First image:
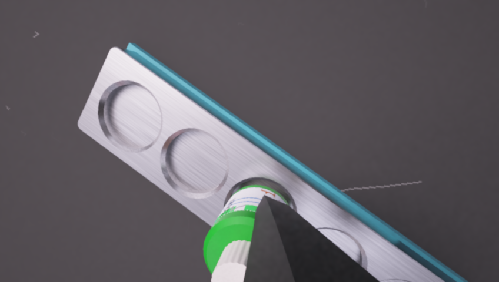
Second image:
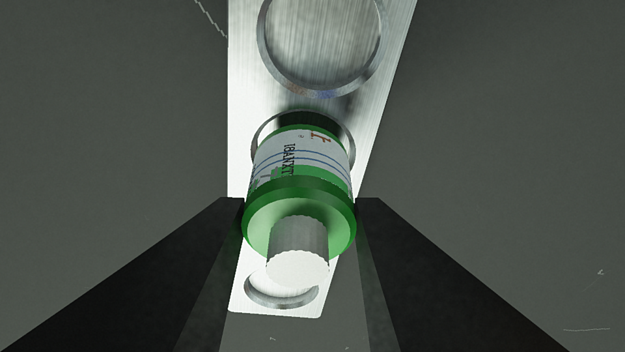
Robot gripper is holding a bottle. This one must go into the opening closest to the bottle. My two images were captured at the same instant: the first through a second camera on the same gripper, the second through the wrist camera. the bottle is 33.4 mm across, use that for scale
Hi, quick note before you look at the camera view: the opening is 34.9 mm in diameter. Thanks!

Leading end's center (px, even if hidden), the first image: [258, 214]
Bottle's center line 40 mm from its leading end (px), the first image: [240, 269]
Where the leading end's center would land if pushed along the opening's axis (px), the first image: [259, 211]
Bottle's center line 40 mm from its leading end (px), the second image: [298, 249]
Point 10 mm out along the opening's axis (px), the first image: [256, 222]
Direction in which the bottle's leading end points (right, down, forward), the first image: [0.20, -0.20, 0.96]
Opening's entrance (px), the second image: [303, 155]
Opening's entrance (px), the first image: [259, 212]
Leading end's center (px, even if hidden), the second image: [301, 161]
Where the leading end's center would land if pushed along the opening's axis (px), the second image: [301, 155]
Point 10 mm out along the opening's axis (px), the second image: [302, 172]
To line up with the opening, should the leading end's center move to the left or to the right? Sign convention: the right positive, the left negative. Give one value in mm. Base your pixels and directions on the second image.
+0.5
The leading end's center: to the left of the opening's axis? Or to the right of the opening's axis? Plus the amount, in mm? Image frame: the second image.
Left, 0.5 mm
